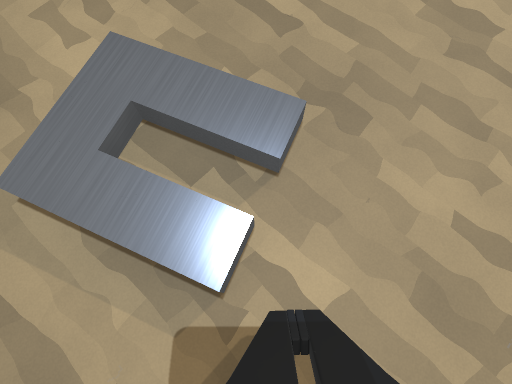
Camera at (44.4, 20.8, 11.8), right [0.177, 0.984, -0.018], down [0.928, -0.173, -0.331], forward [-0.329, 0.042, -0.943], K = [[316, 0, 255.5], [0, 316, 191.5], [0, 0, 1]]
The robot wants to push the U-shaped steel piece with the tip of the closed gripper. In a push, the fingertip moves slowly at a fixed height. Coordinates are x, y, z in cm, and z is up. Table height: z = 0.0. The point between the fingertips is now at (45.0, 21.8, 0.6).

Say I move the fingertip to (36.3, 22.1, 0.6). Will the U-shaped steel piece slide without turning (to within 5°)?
No.

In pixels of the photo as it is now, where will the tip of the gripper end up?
(257, 96)

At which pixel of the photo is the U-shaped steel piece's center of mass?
(153, 146)

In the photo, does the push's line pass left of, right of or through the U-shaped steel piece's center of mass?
Right of it

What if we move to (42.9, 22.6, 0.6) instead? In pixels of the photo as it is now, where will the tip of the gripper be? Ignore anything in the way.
(303, 247)

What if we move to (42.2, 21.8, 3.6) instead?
(281, 212)

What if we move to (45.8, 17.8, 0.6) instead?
(177, 367)
